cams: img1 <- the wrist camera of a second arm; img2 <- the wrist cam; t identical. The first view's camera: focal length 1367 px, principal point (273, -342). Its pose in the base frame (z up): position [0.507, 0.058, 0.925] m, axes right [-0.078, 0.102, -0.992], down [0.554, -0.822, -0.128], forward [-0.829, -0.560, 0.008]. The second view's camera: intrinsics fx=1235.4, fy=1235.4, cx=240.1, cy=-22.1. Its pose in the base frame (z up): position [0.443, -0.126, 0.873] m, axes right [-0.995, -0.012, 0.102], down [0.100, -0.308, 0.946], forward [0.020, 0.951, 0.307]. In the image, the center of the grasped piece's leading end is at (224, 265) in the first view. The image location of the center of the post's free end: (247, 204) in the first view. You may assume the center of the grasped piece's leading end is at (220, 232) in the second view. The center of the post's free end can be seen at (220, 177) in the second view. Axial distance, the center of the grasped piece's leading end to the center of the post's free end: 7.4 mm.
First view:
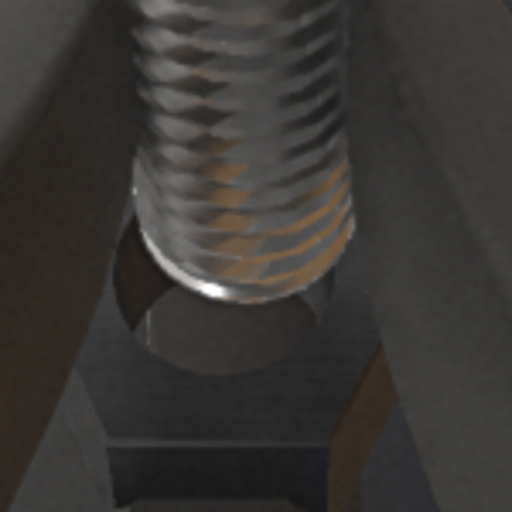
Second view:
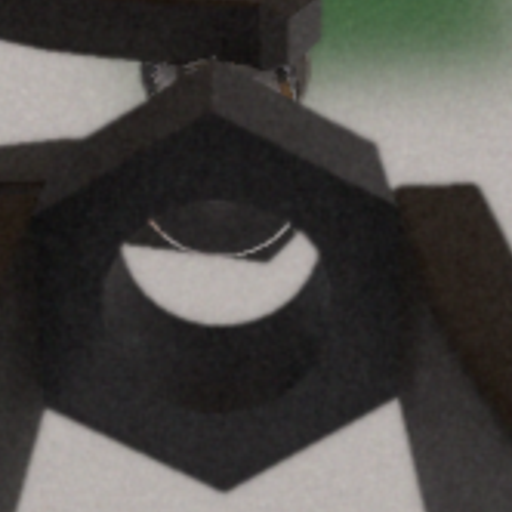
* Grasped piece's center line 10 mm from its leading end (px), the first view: (227, 339)
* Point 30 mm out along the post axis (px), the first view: (254, 424)
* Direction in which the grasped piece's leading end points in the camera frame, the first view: [-0.01, -0.83, -0.56]
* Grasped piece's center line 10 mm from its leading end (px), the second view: (218, 286)
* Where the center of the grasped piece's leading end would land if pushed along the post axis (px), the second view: (221, 198)
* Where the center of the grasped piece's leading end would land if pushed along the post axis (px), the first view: (221, 204)
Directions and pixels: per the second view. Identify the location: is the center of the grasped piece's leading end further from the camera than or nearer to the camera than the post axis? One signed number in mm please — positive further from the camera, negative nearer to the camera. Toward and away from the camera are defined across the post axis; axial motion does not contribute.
+1.9
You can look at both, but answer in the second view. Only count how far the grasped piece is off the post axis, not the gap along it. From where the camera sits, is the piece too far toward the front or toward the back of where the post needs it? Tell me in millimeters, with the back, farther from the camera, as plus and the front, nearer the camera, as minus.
+1.9 mm
